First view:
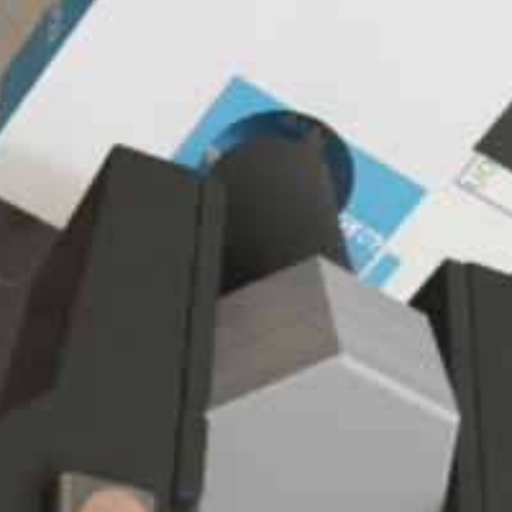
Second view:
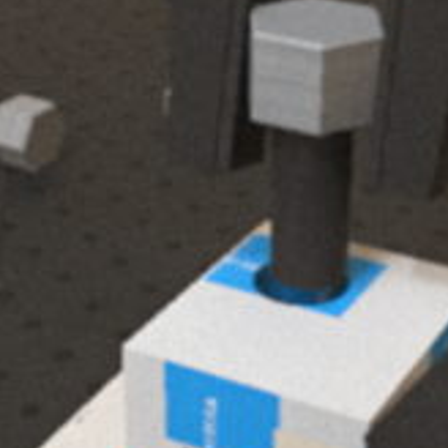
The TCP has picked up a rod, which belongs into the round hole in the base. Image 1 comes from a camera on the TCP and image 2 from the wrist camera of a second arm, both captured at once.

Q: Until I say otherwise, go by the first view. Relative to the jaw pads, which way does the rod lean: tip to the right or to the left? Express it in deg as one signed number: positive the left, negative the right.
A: 0.0

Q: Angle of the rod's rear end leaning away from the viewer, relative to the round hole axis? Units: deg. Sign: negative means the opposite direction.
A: +0.1
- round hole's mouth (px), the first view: (275, 180)
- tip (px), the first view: (265, 192)
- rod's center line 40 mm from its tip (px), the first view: (322, 469)
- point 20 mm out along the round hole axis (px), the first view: (301, 297)
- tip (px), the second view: (308, 270)
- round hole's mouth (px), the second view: (301, 281)
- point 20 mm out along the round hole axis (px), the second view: (304, 164)
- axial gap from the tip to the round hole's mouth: 1.7 mm
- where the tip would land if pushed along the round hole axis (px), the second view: (308, 280)
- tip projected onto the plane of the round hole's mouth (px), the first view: (263, 183)
